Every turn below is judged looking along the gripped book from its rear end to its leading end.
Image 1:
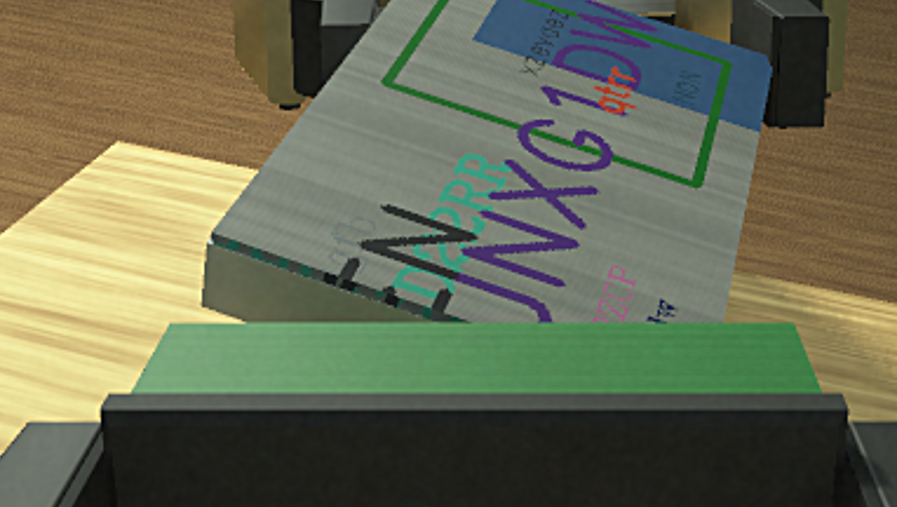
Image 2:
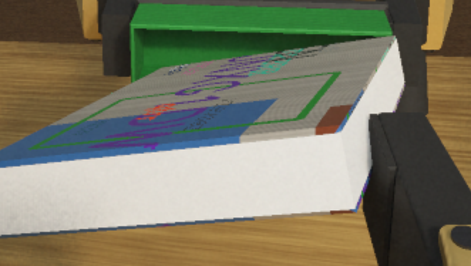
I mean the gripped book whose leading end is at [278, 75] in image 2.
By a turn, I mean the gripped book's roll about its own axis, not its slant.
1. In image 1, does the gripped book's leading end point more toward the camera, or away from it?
toward

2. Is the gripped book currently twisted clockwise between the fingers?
no
